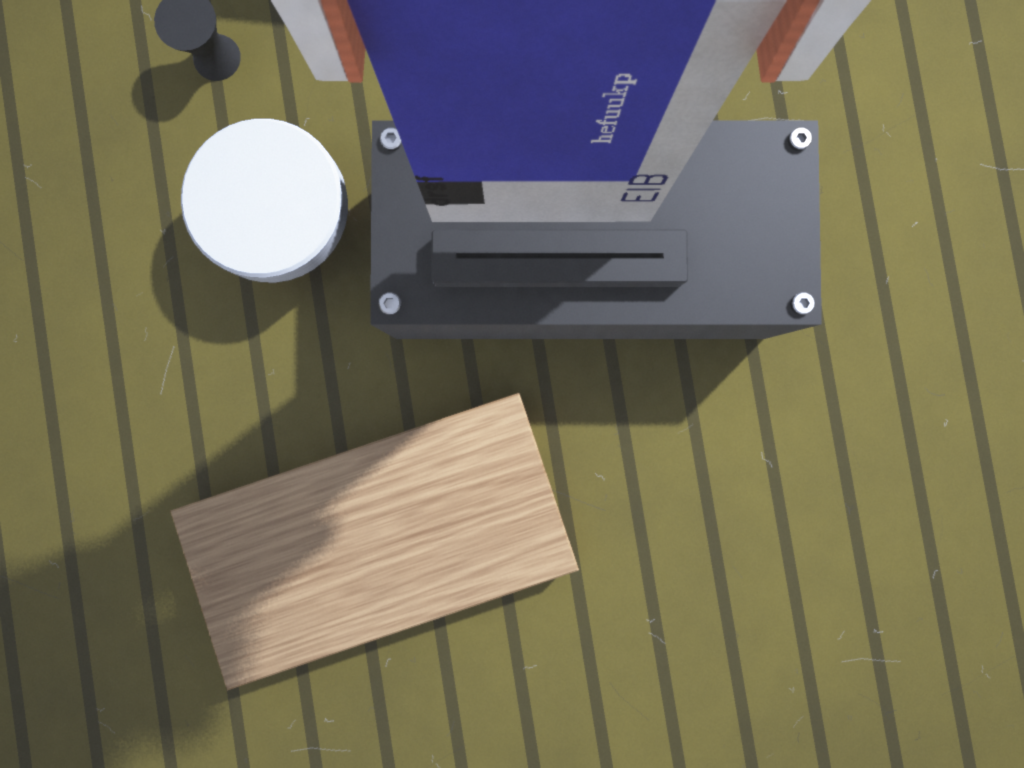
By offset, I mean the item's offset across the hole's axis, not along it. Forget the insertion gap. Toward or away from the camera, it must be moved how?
Toward the camera
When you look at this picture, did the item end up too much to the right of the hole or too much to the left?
left
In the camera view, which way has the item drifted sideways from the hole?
To the left
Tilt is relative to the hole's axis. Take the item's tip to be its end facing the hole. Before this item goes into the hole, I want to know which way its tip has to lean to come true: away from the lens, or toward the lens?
Away from the lens
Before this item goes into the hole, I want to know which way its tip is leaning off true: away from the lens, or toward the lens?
Toward the lens
